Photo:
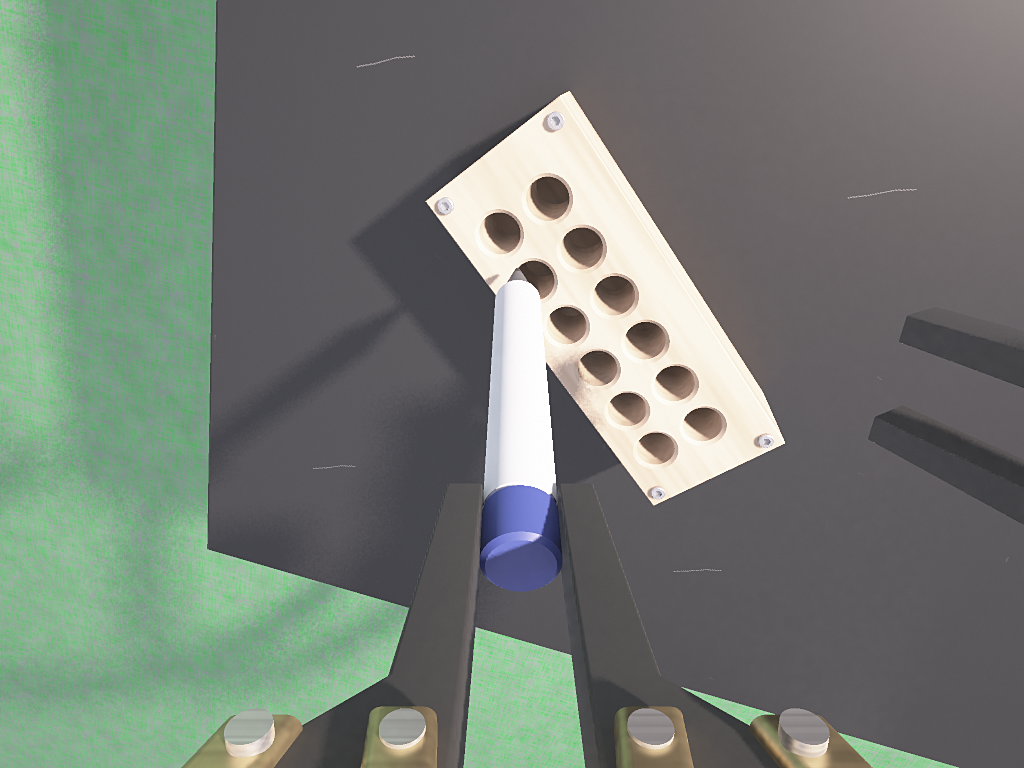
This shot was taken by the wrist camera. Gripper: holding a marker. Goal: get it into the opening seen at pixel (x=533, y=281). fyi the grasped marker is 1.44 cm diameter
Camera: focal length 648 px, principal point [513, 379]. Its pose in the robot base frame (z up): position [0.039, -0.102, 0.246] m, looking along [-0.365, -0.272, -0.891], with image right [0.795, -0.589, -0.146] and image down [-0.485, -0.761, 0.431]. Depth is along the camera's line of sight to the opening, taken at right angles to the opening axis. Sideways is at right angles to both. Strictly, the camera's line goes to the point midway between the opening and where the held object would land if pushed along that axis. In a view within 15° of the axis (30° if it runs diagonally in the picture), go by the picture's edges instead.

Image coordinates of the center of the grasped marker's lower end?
[517, 269]
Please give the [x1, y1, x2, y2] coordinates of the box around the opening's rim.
[513, 261, 554, 301]
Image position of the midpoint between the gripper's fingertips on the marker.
[520, 512]
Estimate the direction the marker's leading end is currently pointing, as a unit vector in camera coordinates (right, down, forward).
[0.00, -0.51, 0.86]
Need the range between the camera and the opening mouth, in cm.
24.3 cm
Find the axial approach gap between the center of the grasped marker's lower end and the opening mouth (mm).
8 mm
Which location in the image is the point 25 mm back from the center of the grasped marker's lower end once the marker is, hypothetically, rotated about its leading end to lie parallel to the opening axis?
[506, 291]
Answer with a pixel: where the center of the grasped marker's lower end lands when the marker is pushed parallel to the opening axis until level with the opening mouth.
[520, 263]
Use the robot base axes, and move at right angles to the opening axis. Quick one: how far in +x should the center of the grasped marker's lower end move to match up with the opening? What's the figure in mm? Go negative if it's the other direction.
0
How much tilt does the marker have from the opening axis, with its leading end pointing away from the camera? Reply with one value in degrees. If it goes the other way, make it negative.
-1.4
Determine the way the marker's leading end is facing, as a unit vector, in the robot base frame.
[-0.06, 0.16, -0.99]
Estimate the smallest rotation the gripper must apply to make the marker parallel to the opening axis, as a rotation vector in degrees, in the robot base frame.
[-9, -4, 0]
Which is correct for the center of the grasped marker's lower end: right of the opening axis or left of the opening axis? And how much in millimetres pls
Left, 7 mm
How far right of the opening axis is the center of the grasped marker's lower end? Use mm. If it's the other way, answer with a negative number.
-7
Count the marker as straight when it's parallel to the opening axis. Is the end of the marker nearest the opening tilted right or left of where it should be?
left
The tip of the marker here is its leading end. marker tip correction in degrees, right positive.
9.7
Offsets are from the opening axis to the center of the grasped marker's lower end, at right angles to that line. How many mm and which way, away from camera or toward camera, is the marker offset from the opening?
4 mm toward the camera.
